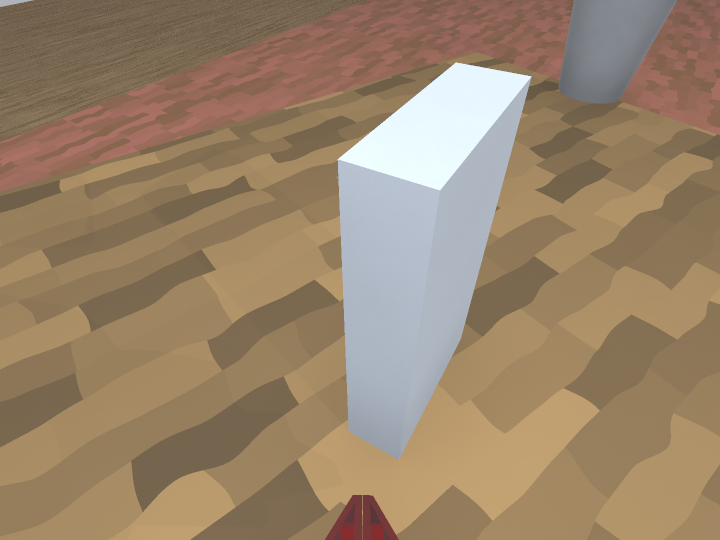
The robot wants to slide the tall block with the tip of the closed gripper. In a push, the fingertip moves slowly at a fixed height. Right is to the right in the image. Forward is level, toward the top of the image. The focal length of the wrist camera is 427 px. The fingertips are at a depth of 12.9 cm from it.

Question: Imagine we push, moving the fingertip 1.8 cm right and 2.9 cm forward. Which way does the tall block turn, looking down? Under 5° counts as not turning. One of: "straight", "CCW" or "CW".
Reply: CCW

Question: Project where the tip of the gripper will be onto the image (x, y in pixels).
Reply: (414, 412)

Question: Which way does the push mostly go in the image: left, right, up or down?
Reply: up

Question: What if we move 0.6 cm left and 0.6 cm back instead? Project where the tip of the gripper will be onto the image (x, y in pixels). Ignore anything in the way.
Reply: (343, 525)

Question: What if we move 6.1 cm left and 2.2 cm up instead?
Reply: (133, 475)

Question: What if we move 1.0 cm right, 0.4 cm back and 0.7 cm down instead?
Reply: (394, 525)

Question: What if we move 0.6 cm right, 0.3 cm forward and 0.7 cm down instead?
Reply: (382, 501)

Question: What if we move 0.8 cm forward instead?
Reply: (362, 475)
